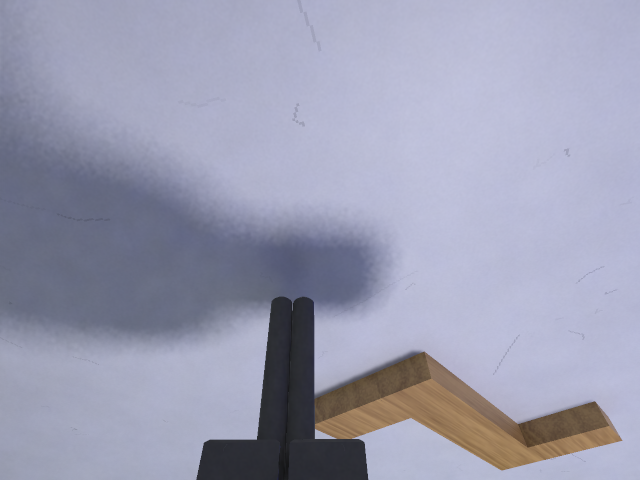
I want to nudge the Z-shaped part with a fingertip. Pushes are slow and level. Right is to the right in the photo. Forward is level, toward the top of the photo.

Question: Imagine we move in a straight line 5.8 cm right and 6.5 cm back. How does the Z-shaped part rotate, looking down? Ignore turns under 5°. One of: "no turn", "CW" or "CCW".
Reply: no turn

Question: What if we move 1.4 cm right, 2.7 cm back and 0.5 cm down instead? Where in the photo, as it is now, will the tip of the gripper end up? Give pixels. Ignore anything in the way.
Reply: (332, 341)

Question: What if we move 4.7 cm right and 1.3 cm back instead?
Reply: (426, 329)

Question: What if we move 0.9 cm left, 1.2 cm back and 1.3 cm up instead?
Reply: (265, 363)
